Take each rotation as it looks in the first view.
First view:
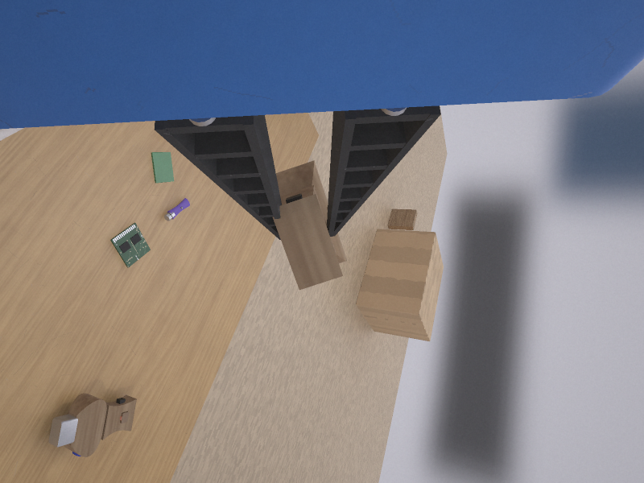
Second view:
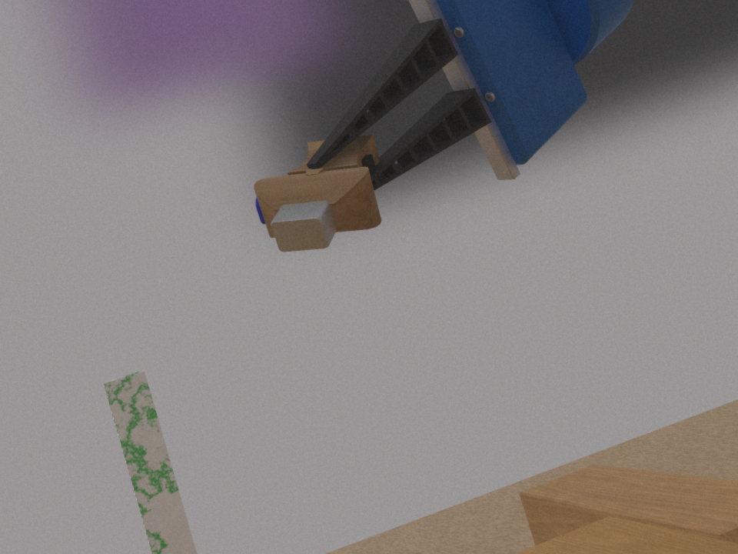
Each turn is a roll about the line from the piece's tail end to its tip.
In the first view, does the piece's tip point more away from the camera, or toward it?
Away
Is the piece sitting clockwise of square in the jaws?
No
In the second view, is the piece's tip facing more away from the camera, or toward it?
Toward
